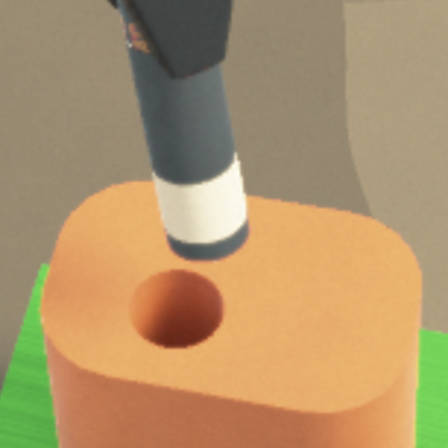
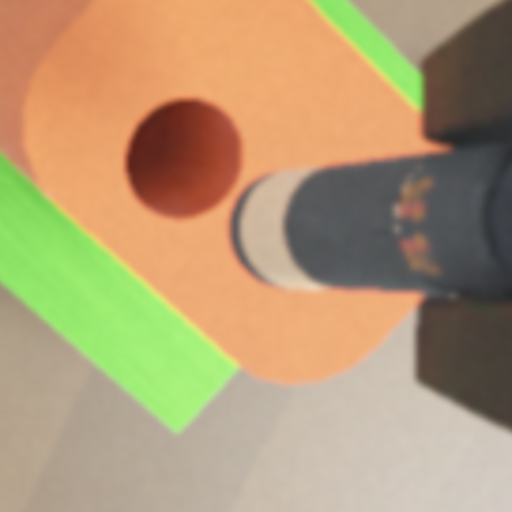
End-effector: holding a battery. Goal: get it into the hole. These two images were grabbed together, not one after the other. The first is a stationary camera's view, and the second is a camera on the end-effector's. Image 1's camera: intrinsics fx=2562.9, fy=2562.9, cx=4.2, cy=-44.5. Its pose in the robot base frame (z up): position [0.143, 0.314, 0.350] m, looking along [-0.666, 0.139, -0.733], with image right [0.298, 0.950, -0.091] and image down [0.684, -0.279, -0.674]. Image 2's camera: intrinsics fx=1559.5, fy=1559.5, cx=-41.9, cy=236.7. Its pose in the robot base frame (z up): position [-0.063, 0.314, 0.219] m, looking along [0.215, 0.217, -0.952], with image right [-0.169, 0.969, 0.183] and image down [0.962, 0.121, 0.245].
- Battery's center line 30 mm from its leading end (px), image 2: [448, 222]
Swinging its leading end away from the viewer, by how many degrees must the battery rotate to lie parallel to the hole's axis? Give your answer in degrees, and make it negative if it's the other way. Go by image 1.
13.7
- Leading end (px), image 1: [208, 236]
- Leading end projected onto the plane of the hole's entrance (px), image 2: [217, 188]
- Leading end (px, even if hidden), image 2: [281, 229]
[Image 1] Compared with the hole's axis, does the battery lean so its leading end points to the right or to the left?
Right
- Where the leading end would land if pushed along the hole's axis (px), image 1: [212, 314]
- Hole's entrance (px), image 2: [184, 159]
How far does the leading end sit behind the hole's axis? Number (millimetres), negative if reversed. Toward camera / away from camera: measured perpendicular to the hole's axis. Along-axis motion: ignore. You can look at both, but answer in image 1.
-1.2
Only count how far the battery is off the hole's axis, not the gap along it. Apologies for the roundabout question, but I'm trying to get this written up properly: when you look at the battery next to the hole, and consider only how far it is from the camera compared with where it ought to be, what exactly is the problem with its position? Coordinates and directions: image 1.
It's too close to the camera
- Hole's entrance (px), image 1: [176, 308]
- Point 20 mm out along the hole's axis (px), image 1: [169, 216]
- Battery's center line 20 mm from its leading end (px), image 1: [184, 110]
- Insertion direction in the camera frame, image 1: [0.09, 0.67, 0.73]
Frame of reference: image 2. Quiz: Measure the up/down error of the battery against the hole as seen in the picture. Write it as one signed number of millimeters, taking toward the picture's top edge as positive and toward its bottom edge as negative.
-3.2 mm
